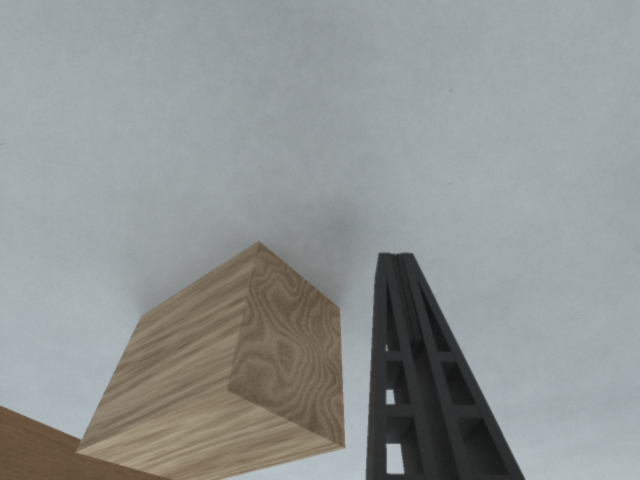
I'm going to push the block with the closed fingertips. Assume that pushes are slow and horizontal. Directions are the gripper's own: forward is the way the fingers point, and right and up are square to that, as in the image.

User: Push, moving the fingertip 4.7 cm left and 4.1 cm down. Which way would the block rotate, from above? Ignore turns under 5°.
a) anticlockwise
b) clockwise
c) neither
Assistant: a
